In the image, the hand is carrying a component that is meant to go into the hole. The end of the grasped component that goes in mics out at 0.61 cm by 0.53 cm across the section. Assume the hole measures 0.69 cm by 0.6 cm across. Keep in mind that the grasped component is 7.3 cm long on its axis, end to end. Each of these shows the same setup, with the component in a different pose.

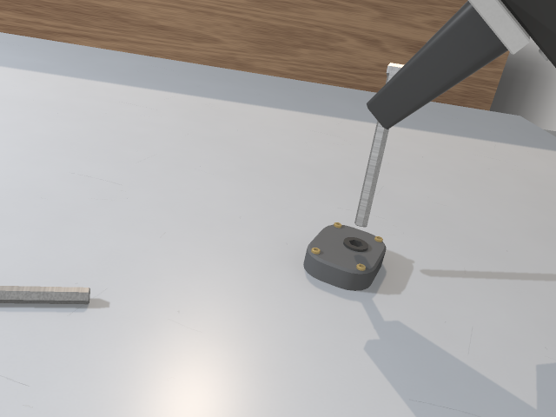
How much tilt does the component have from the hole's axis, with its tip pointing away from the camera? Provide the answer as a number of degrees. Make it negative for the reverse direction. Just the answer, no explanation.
-12
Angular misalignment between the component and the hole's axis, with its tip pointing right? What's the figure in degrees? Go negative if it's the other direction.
+2
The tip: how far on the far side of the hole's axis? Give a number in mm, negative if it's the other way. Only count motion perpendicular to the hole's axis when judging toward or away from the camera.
-1.8
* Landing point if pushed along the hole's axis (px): [355, 244]

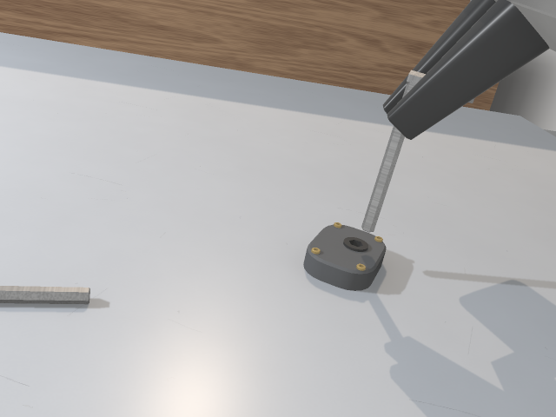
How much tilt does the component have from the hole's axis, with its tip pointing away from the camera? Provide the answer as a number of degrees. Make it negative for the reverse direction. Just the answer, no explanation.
-4
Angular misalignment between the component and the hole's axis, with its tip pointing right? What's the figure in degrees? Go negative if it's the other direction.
-2
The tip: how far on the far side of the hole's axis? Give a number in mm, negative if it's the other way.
-1.1
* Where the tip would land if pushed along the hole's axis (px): [362, 246]

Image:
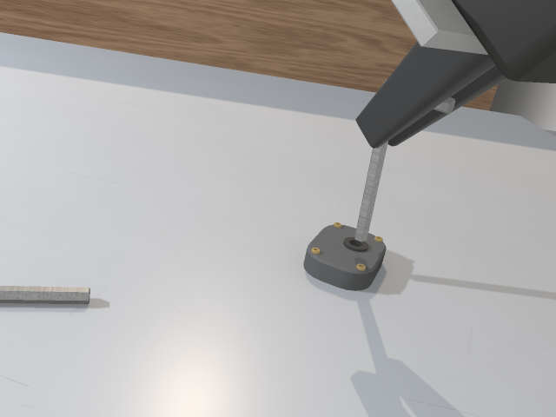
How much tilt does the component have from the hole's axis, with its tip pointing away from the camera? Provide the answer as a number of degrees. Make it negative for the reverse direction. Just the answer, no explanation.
+6
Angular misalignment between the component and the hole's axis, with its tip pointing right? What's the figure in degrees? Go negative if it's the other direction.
+3
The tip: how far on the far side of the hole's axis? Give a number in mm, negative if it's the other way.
-6.8
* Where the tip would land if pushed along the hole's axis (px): [357, 250]

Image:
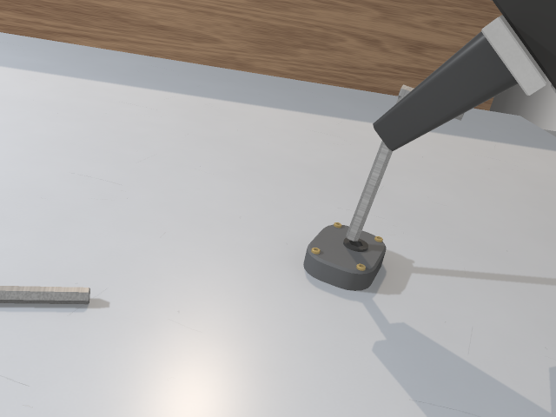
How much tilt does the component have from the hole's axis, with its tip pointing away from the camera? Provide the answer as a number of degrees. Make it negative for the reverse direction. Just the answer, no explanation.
-6
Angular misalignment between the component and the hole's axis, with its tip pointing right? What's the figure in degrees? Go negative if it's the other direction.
-6
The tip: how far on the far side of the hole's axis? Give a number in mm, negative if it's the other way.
-1.3
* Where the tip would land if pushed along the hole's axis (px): [350, 242]

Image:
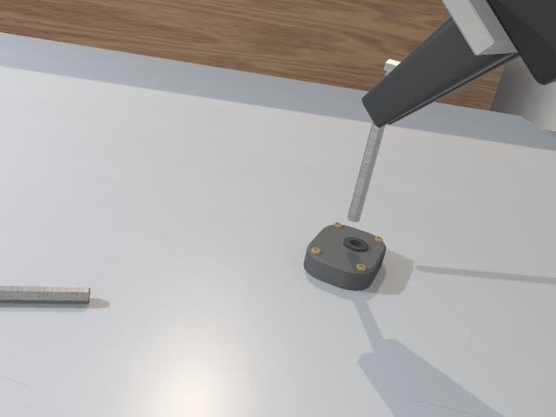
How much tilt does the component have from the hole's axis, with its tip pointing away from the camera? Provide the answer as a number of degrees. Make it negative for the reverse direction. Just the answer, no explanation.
-2
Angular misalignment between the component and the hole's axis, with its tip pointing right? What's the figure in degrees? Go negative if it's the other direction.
0
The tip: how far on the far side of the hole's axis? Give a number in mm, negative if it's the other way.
+0.4
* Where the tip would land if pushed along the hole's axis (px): [347, 240]

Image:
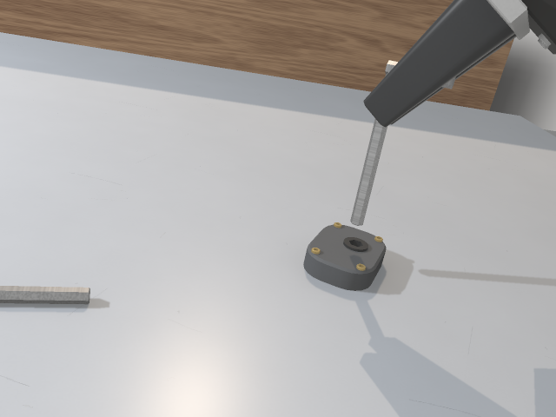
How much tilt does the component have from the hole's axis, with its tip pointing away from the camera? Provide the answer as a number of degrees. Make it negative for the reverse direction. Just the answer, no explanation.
-5
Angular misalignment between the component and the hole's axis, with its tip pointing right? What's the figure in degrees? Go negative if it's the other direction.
+1
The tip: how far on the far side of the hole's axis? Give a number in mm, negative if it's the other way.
-2.5
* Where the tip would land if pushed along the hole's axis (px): [350, 244]

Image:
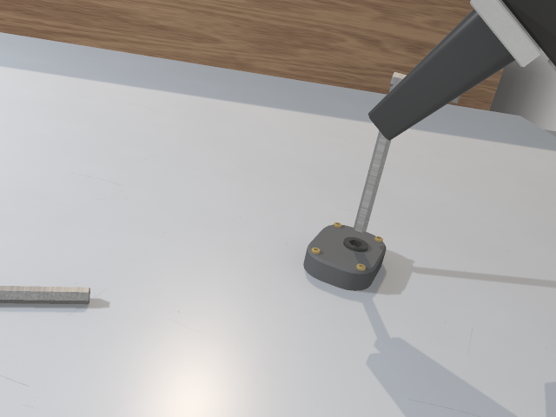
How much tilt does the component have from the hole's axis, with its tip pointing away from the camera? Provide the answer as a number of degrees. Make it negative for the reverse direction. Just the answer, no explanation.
0
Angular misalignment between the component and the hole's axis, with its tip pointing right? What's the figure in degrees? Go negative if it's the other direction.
0
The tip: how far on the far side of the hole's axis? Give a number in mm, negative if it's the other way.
0.0
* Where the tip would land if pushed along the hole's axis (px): [356, 243]

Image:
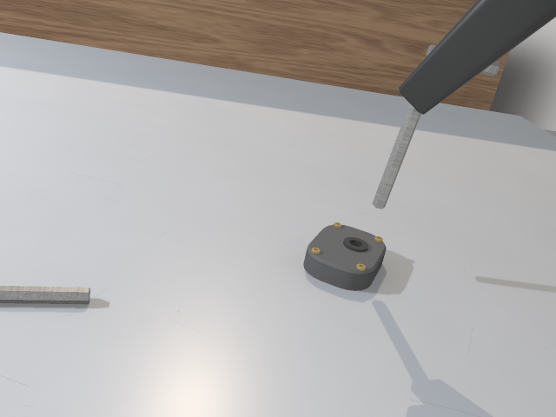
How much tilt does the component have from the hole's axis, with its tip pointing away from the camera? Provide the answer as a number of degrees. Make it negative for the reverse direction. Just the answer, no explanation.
+5
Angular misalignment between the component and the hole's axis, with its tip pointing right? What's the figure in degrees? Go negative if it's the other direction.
-5
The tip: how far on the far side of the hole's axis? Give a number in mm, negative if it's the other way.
-0.8
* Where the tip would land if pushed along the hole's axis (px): [366, 246]
